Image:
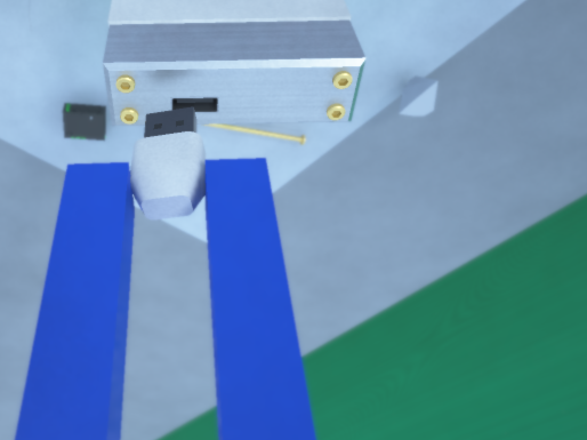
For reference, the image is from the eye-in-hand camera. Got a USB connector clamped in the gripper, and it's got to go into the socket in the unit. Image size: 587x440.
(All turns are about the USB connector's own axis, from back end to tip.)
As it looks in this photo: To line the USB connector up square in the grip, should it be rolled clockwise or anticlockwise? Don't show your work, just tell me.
clockwise
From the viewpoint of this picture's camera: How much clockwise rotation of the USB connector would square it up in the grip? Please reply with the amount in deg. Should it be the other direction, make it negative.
10
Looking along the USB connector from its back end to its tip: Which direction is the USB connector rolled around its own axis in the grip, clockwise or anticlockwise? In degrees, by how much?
anticlockwise, 10°
